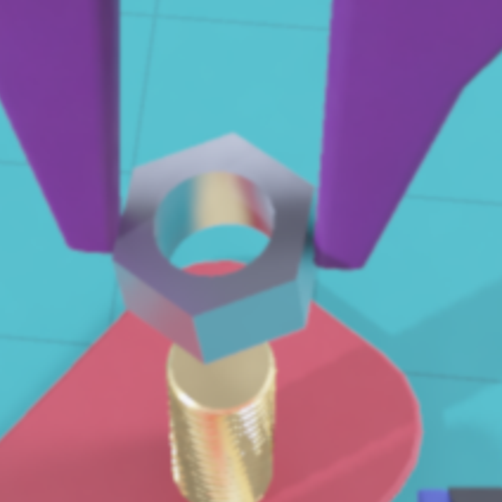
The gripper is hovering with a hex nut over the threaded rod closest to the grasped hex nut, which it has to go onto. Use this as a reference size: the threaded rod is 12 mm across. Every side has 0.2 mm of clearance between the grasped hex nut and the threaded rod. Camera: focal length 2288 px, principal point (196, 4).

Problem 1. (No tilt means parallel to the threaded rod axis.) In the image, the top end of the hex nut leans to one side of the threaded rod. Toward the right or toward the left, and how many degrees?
Toward the left, 5.9°
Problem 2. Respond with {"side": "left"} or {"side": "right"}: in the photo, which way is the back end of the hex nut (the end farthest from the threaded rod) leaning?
{"side": "left"}
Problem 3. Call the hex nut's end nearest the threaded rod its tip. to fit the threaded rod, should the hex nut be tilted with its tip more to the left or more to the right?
left
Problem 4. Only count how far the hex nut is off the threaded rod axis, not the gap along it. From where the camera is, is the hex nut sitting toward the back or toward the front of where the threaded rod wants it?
back
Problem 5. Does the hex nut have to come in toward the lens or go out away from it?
in
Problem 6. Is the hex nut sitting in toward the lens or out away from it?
out
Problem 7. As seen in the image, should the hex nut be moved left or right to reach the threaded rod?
Left
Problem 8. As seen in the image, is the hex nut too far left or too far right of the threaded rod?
Too far right
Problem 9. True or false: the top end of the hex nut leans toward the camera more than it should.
False
